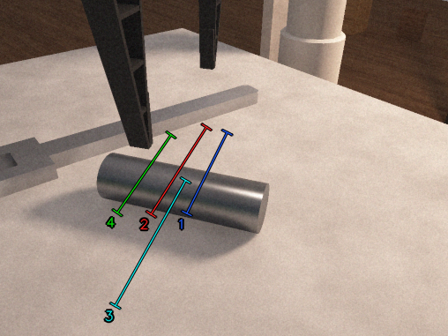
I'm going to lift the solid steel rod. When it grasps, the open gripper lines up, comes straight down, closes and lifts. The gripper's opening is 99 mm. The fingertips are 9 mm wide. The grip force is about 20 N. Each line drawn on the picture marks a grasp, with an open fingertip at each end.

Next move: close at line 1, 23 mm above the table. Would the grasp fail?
Yes.
